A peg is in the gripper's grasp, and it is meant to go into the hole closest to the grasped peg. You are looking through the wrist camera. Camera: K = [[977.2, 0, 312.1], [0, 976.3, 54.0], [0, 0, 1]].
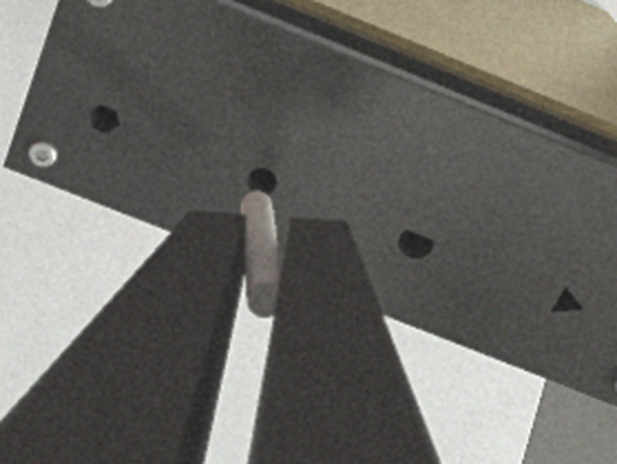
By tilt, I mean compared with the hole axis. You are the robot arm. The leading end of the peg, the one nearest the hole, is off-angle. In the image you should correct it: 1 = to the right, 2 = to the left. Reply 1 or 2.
1

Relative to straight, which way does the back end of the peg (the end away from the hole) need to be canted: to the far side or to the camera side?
Far side

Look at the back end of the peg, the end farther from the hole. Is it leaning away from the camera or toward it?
Toward it
